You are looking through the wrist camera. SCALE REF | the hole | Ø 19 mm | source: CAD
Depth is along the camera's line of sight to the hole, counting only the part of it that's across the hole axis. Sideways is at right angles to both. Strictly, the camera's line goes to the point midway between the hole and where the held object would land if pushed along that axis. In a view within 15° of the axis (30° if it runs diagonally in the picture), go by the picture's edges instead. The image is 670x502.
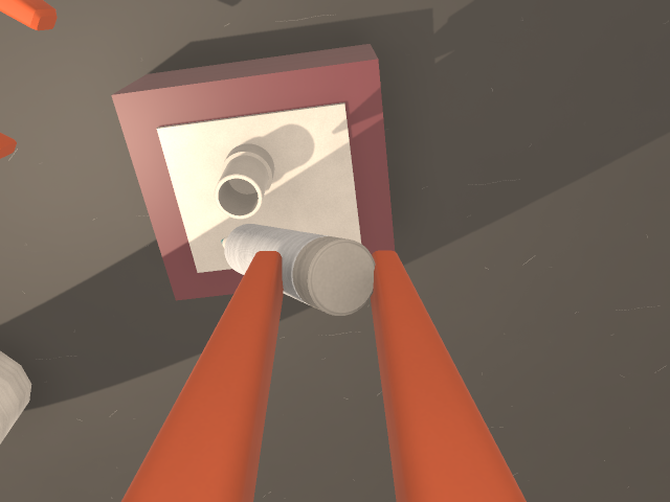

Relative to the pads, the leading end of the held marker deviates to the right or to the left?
left
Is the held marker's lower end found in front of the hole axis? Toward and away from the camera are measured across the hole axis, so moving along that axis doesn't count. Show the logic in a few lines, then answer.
Leading end at x=223, y=241, hole at x=238, y=197
Gap along the axis ≈ 37.9 mm
Pushed straight in, it lands at x=237, y=205
Its miss has a component of 8.1 px away from the viewer
Scale that way ≈ 1.92 px/mm
Offset = 8.1 / 1.92 = 4.2 mm
=> no
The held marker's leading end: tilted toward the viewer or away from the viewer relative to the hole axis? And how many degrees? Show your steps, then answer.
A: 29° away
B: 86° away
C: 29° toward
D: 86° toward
Leading end at x=223, y=241
50 mm back along its center line: x=261, y=253
If it were straight, that would be at x=197, y=308
The difference has a component of 61.2 px toward the viewer
At about 2.56 px/mm, that's 61.2 / 2.56 = 23.9 mm
Its rear end leans asin(23.9 / 50) = 29° that way, so its leading end points away from the viewer
=> A
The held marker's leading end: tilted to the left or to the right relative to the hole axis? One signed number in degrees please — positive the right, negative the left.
-15
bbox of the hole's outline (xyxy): [218, 178, 258, 215]
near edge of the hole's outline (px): x=244, y=180
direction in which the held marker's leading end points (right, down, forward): [-0.44, -0.09, 0.89]
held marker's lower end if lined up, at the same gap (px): x=224, y=232
